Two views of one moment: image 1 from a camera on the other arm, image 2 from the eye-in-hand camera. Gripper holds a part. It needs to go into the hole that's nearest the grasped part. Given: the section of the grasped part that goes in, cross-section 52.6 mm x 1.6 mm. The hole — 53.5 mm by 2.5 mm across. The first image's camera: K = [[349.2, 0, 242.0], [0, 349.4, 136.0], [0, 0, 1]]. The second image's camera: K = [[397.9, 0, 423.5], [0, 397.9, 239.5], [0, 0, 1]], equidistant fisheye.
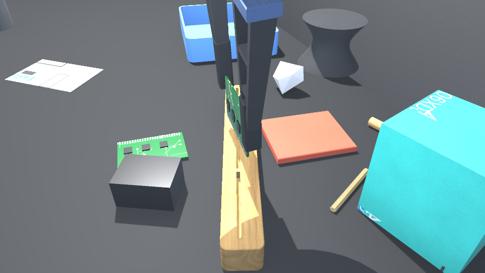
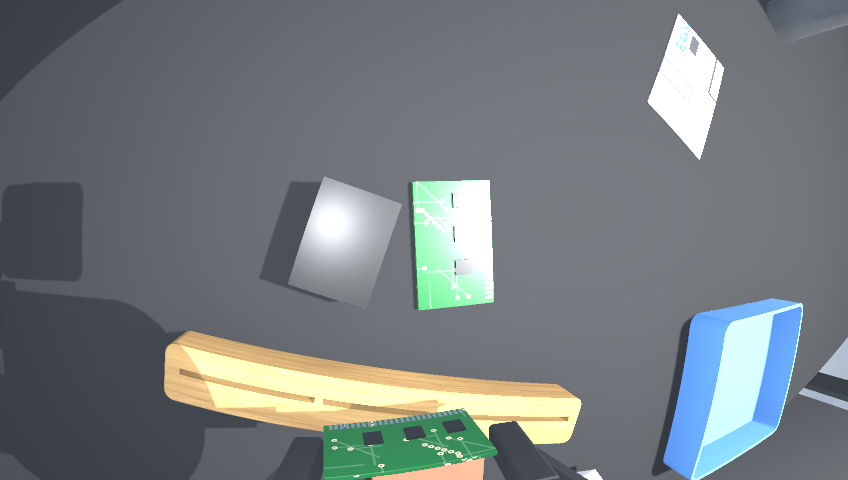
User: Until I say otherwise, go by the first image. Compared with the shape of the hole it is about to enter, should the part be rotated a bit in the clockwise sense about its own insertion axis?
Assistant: Yes
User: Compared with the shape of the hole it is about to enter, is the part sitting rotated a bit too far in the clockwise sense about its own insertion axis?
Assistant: No
